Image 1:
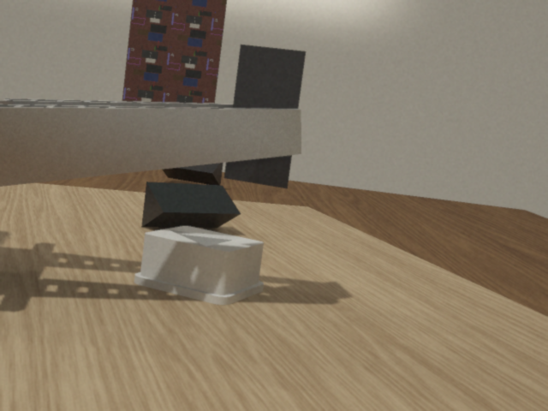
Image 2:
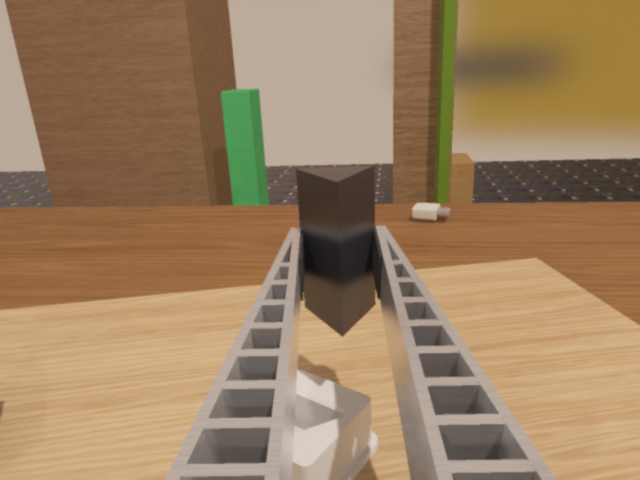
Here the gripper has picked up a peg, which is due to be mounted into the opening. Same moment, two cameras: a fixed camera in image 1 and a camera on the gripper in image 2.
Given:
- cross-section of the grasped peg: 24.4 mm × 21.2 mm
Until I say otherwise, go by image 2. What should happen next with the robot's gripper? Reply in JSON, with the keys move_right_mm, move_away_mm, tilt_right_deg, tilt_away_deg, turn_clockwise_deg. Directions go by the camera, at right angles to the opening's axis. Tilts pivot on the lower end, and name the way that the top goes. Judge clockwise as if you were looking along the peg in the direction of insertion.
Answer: {"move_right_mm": -14.5, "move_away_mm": -15.9, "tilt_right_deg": 0, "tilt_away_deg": 0, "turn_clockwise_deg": 35}
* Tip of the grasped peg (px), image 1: (261, 182)
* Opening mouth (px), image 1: (205, 237)
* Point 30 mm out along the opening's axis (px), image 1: (215, 160)
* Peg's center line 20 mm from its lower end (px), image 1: (269, 127)
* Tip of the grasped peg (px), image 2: (340, 315)
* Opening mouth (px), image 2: (301, 411)
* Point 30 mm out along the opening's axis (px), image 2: (295, 328)
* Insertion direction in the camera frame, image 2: [0.05, 0.94, 0.34]
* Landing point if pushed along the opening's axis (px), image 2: (343, 379)
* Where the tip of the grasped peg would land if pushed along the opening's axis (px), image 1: (253, 249)
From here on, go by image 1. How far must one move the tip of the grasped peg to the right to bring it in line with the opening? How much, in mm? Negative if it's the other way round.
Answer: -18.3
